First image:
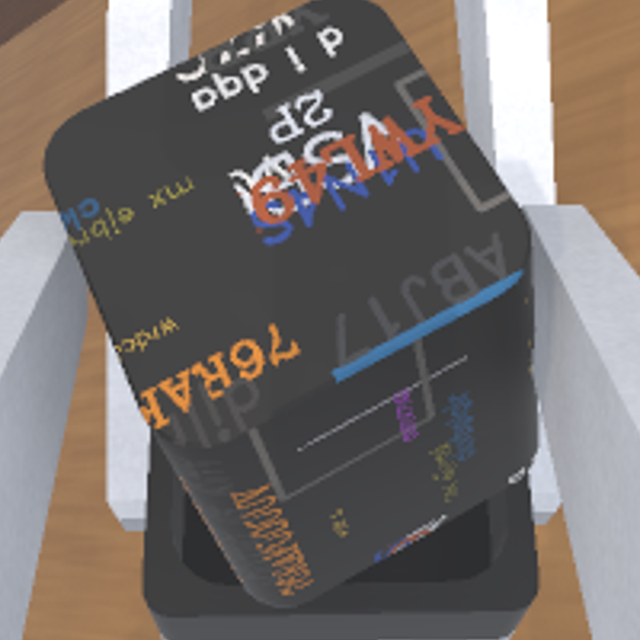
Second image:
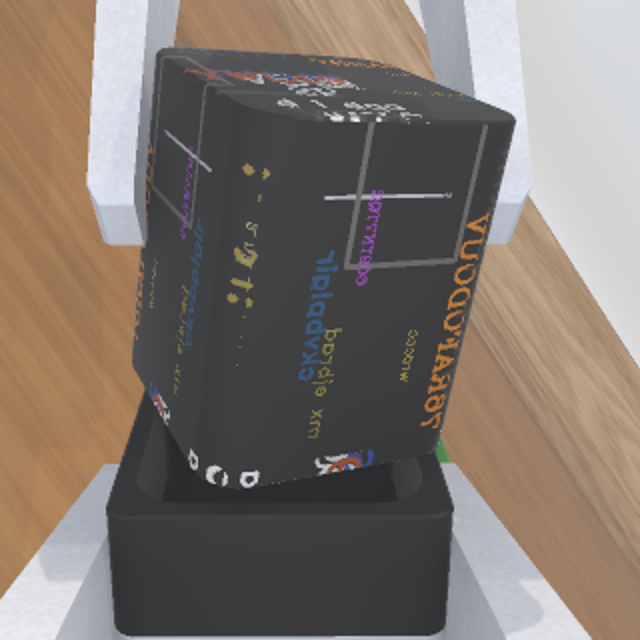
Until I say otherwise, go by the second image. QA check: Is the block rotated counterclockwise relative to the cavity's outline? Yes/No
Yes
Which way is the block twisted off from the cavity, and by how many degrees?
Counterclockwise, 25.5°
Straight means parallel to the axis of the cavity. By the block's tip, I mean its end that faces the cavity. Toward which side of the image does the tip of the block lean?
Left
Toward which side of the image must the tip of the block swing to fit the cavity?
Right
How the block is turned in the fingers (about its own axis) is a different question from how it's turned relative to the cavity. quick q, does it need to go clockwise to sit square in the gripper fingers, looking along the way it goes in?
yes
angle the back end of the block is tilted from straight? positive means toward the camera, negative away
+4.5°
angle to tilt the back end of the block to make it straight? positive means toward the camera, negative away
-4.5°
